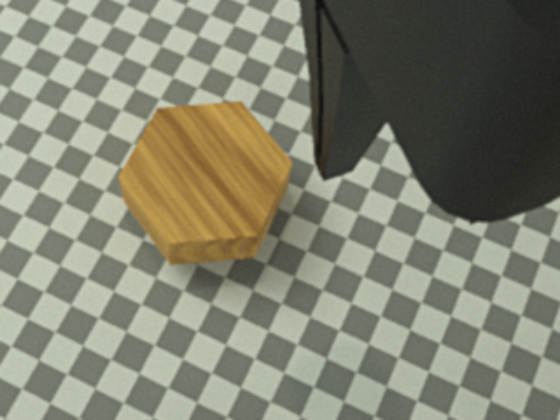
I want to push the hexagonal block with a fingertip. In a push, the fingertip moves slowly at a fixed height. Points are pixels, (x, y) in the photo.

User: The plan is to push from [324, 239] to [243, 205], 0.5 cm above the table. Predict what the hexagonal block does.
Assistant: It slides along with almost no turn.

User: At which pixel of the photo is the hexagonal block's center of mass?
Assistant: [206, 182]

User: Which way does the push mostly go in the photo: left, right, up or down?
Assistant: left
